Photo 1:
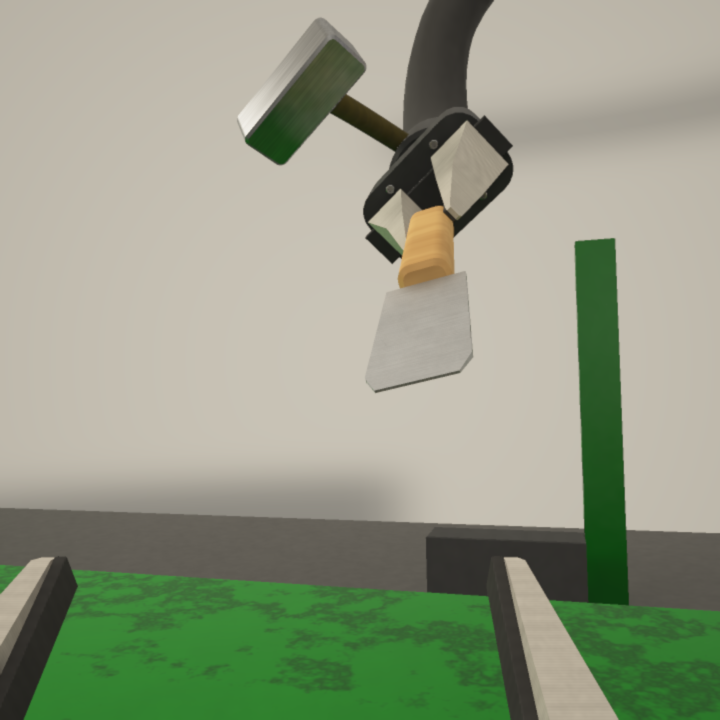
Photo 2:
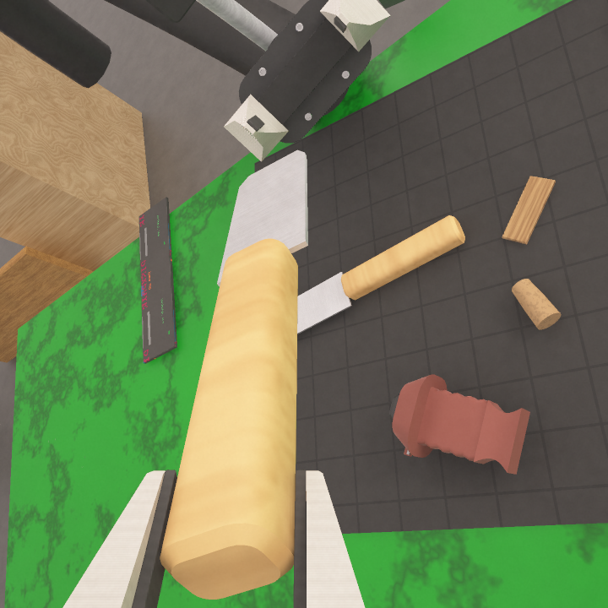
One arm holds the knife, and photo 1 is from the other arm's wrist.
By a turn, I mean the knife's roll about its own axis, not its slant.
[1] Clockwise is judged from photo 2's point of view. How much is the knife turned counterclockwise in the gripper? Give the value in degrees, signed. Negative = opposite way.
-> +29
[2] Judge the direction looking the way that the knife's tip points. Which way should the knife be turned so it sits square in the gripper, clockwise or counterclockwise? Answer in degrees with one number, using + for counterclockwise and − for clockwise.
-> -29
